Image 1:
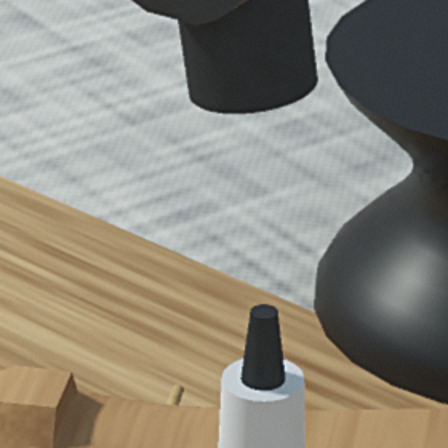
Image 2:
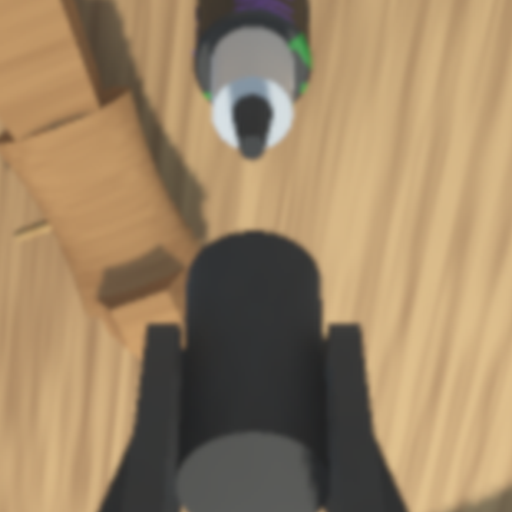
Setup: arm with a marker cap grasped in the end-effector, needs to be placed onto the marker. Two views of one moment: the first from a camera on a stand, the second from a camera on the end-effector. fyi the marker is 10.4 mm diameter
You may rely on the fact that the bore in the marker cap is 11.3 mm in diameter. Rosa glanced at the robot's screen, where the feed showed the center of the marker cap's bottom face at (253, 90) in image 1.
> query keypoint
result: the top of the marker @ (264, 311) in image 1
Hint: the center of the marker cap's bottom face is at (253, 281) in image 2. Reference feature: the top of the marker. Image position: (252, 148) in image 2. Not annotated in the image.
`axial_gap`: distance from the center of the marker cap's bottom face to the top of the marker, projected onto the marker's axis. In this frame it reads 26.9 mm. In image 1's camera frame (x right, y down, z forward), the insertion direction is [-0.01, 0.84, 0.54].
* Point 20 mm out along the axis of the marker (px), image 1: (266, 151)
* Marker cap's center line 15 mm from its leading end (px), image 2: (253, 384)
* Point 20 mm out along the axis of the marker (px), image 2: (251, 234)
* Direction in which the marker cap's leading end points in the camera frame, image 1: [0.13, 0.88, 0.47]
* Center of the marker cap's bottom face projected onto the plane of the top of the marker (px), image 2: (254, 160)
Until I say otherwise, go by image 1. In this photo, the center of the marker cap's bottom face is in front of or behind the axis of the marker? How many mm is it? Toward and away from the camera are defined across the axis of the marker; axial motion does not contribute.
0.6 mm behind
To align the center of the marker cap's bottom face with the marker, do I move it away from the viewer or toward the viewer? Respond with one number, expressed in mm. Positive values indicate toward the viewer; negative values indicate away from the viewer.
0.6
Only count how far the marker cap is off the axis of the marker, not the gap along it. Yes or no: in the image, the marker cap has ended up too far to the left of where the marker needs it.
Yes
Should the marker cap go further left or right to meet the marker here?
right
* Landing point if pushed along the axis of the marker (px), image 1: (251, 308)
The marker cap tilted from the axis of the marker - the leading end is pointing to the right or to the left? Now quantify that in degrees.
8° right
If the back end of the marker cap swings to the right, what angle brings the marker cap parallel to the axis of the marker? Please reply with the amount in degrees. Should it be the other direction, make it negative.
8
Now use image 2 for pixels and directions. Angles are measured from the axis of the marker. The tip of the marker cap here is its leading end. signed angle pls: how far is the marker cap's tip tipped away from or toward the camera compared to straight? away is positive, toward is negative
-9°
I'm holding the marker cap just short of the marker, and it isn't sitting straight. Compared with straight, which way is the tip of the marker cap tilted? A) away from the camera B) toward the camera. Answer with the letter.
B
